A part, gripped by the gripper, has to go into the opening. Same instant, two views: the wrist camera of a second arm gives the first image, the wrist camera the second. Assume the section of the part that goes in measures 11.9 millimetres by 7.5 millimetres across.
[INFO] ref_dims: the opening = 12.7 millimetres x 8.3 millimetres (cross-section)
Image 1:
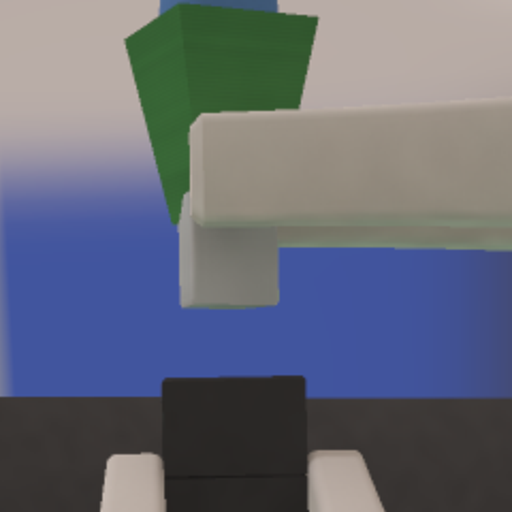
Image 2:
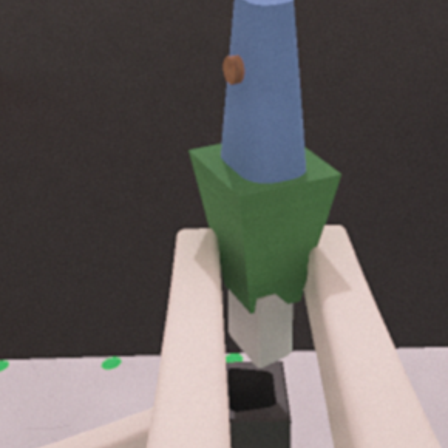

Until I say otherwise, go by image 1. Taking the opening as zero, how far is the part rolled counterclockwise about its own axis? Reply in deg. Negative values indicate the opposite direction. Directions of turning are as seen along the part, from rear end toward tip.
23

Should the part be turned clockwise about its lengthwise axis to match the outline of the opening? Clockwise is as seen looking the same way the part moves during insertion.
Yes

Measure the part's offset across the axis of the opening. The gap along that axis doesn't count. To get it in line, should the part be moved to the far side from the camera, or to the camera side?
To the camera side, 1.7 mm.

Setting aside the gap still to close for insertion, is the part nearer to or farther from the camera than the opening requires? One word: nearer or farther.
farther
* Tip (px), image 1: (224, 306)
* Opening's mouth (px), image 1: (230, 377)
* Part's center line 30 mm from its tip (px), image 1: (219, 65)
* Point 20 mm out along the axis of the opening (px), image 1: (227, 214)
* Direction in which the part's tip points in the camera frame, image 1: [0.02, 1.00, -0.02]
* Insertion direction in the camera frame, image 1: [0.02, 1.00, -0.02]
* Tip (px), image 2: (261, 345)
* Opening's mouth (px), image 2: (251, 388)
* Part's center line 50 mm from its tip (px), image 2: (263, 67)
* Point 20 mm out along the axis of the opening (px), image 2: (251, 291)
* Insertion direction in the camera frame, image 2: [0.04, 0.89, 0.46]
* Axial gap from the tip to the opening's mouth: 8.8 mm
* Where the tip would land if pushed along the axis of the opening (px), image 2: (261, 387)
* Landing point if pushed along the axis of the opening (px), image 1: (226, 378)
